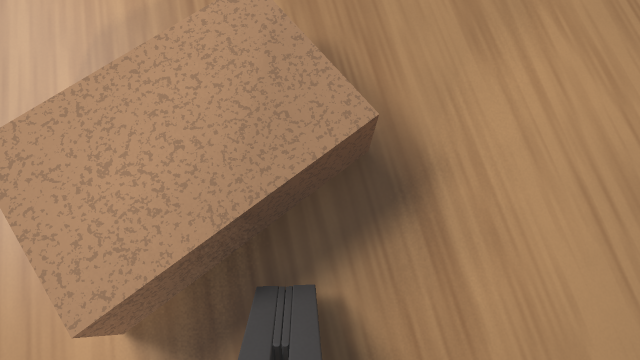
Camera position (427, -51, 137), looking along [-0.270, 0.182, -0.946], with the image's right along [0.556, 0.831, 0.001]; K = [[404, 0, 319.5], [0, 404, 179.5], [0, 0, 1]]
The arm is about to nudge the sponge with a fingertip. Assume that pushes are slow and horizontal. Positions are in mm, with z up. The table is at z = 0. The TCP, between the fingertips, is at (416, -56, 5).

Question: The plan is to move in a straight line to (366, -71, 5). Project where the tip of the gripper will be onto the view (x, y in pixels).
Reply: (171, 195)

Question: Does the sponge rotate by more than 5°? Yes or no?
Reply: Yes
